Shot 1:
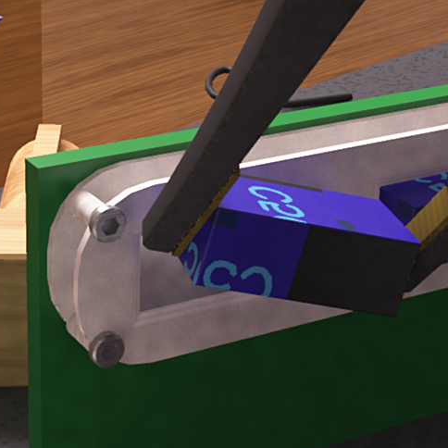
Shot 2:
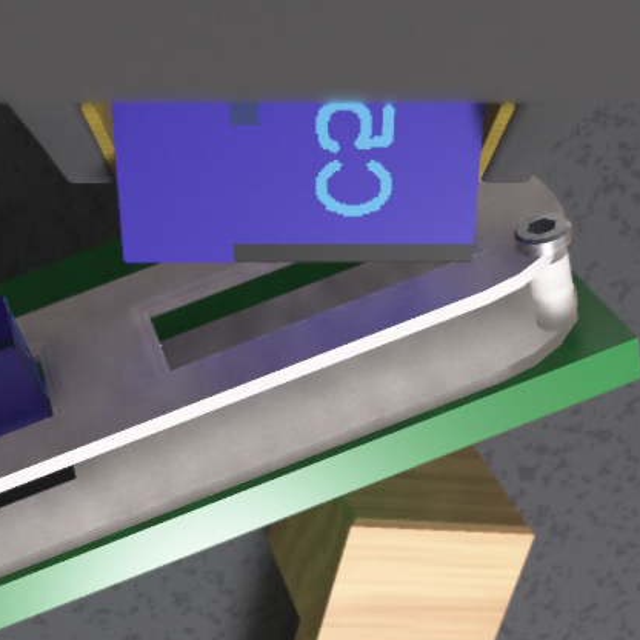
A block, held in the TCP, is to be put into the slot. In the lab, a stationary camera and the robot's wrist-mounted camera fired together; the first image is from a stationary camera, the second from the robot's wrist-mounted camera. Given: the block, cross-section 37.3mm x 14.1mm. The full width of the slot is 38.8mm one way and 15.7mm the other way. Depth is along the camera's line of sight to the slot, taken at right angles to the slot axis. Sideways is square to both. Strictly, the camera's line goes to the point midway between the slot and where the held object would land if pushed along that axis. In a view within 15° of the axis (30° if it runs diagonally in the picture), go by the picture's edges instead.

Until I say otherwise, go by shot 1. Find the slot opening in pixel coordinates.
(233, 257)
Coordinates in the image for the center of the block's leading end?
(273, 217)
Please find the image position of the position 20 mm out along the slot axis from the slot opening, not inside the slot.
(292, 299)
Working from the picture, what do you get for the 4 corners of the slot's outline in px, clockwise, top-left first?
(142, 238), (320, 201), (316, 275), (141, 316)
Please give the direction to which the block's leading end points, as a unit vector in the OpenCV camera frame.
[-0.23, -0.33, 0.92]
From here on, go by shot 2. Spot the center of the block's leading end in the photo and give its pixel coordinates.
(298, 236)
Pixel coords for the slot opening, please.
(303, 278)
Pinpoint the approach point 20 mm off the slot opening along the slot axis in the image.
(257, 129)
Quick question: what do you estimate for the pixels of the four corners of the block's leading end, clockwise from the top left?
(136, 212), (459, 212), (472, 263), (124, 263)
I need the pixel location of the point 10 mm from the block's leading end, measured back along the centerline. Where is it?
(298, 148)
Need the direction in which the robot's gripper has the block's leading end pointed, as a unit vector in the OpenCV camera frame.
[0.00, 0.81, 0.59]
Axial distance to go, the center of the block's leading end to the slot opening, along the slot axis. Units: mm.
11.9 mm
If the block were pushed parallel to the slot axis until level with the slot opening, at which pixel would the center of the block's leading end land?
(324, 326)
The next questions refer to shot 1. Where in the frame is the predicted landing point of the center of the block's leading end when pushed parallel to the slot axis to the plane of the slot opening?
(238, 195)
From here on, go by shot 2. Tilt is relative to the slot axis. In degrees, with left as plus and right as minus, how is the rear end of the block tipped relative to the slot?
-16°
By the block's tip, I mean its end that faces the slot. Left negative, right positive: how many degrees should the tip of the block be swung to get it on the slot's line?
16°
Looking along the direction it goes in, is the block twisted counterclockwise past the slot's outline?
No.
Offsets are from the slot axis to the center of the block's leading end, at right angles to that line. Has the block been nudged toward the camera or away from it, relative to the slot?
Toward it
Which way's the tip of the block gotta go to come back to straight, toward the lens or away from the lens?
Away
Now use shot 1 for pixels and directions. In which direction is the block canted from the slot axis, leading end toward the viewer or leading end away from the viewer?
away
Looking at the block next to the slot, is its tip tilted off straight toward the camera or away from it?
Its tip is tilted off away from the camera.
